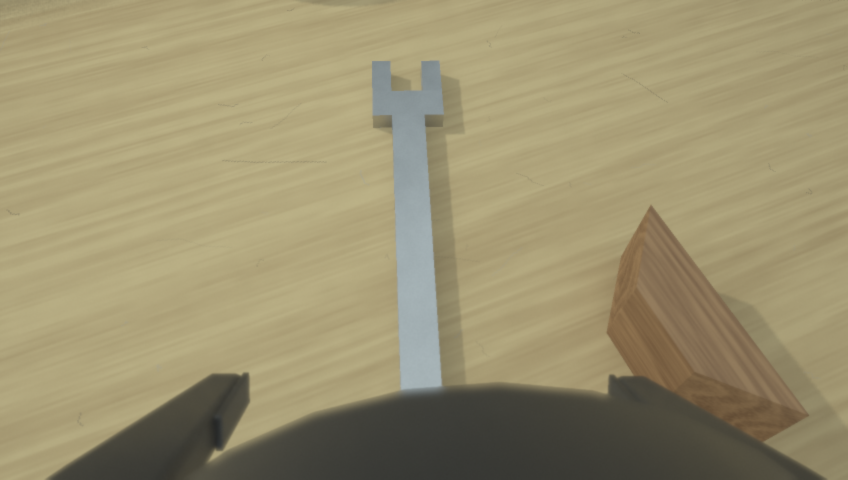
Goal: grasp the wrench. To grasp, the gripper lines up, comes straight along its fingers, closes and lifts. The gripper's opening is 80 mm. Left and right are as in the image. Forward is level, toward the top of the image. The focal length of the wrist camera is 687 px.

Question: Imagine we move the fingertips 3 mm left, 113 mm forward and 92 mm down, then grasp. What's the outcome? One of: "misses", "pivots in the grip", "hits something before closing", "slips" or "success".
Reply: slips

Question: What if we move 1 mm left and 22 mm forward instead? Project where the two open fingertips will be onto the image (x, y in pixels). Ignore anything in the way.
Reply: [257, 298] and [591, 302]
